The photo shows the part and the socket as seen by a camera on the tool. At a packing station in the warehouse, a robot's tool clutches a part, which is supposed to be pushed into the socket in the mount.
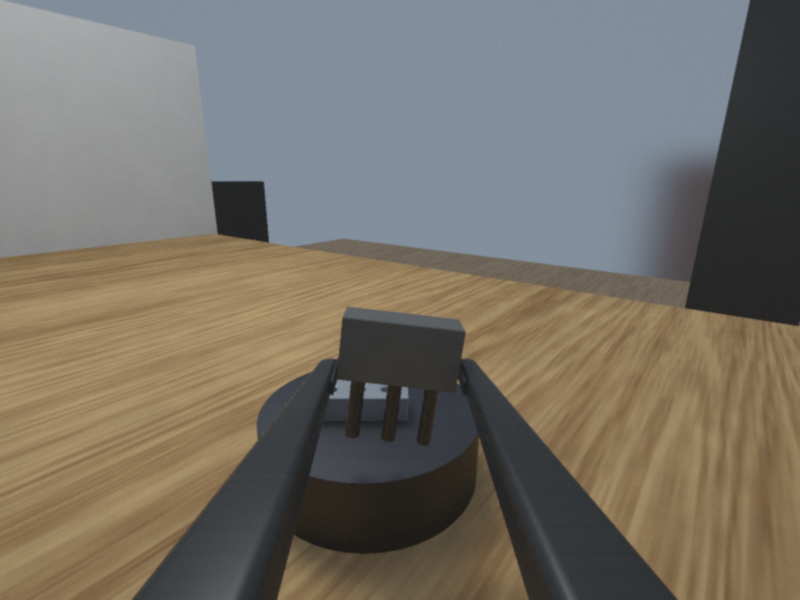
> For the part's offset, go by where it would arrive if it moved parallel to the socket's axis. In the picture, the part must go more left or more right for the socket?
More left
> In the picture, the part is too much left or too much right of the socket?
Too much right
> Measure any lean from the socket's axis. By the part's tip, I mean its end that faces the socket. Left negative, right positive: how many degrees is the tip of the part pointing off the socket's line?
-7.0°
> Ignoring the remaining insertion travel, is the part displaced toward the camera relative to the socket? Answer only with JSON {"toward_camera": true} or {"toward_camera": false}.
{"toward_camera": true}
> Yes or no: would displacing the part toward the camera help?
No
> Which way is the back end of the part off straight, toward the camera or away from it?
Away from the camera, by 2.5°.
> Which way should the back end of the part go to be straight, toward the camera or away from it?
Toward the camera, by 2.5°.
